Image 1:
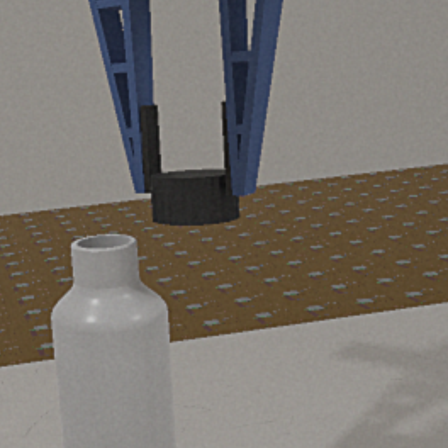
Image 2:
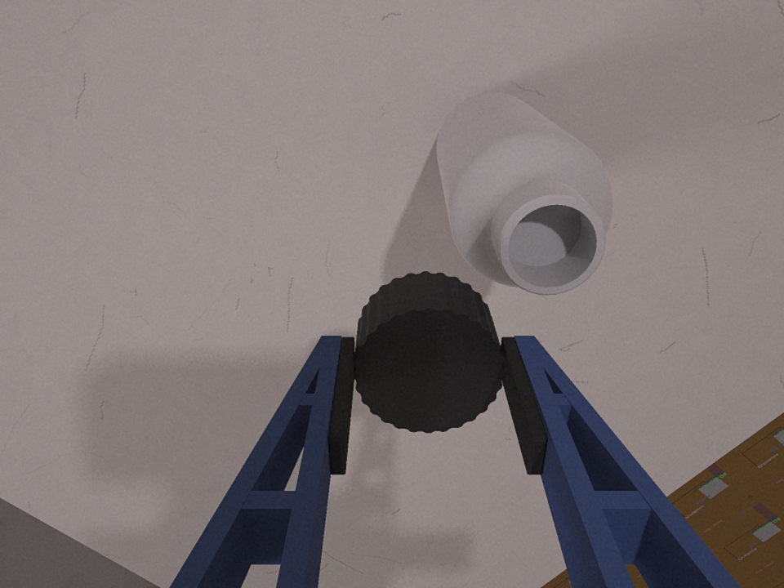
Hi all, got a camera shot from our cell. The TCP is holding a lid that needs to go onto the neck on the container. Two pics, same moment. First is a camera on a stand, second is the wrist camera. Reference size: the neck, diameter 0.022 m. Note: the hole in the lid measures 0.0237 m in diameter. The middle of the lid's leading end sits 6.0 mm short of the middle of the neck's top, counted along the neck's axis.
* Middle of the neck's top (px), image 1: [103, 241]
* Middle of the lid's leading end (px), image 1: [195, 218]
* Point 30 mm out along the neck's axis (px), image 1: [96, 153]
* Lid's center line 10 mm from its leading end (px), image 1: [194, 188]
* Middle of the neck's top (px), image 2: [552, 247]
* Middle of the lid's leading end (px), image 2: [425, 332]
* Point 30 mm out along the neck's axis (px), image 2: [592, 311]
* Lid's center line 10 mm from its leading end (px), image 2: [427, 359]
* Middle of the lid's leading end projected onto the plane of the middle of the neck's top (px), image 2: [424, 319]
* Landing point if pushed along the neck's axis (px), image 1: [196, 236]
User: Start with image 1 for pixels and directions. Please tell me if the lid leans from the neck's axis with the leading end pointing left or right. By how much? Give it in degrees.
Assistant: Left, 1°
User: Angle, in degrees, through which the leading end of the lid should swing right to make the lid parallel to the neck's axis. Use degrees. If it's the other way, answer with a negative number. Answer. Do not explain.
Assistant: 1
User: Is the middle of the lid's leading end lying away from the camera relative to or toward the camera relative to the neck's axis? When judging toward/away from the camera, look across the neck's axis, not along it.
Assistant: Toward
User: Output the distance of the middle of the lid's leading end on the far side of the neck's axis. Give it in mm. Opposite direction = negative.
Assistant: -1.0
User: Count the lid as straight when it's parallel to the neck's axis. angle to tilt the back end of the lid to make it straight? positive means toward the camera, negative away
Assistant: +4°
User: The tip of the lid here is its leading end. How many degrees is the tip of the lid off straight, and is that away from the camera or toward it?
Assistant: 4°, toward the camera
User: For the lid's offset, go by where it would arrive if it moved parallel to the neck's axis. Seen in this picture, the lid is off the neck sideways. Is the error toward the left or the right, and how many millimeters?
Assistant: Toward the right, 30.9 mm
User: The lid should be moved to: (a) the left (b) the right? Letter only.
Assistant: a
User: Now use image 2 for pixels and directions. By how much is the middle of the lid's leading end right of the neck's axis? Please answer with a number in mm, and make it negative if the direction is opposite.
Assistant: -29.8
